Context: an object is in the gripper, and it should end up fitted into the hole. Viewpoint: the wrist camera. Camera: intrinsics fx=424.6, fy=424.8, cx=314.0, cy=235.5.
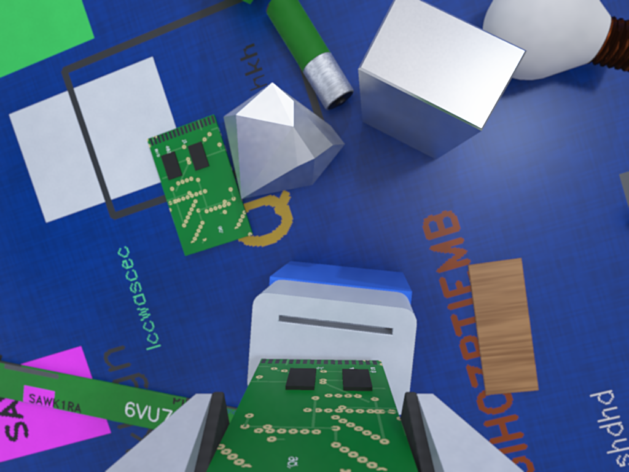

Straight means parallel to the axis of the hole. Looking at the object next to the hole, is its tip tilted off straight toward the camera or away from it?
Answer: Its tip is tilted off away from the camera.
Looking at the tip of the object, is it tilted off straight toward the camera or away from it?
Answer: Away
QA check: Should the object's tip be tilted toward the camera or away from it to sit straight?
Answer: The tip should be tilted 3° toward the camera.
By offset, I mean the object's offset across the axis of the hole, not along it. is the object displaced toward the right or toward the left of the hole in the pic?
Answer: toward the left
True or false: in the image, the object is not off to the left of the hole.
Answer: False
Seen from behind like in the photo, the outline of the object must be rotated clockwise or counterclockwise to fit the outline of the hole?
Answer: clockwise
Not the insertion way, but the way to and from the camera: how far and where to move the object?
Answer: 9 mm closer to the camera
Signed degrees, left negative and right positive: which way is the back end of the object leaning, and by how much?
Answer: +4°
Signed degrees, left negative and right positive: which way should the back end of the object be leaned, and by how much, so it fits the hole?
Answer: -4°
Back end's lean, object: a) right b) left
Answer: a
